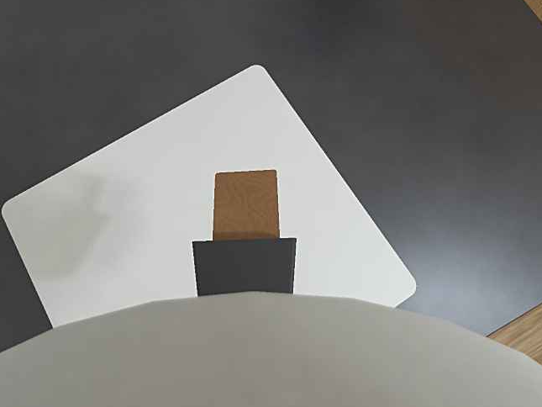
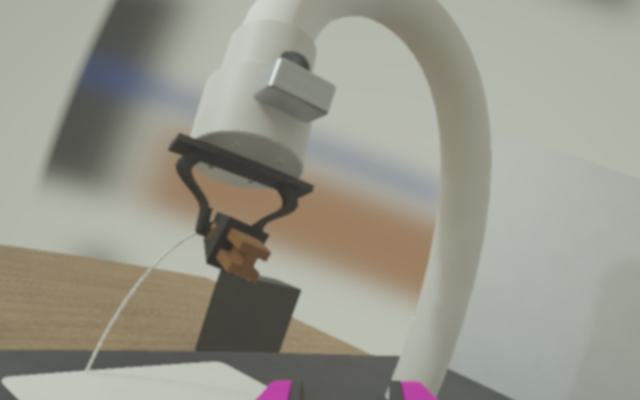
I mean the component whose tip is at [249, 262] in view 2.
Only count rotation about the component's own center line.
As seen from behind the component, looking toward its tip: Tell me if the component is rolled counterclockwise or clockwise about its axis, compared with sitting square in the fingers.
counterclockwise
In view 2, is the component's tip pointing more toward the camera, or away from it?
toward
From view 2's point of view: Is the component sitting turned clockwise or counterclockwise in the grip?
clockwise
